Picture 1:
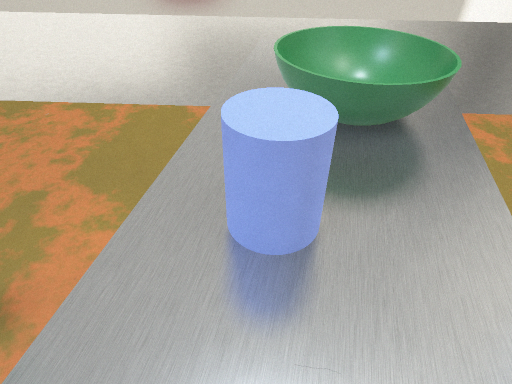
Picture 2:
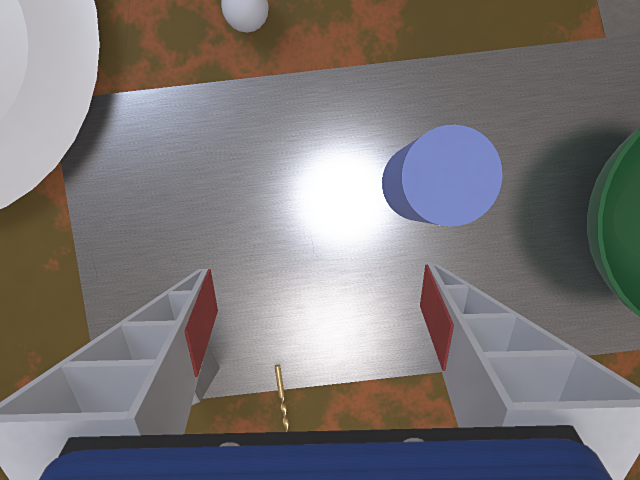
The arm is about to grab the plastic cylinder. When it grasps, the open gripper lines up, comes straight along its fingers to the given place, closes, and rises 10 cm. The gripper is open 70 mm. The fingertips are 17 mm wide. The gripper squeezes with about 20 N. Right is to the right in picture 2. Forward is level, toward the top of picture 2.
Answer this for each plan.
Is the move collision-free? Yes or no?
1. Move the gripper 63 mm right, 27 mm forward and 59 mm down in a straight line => Yes
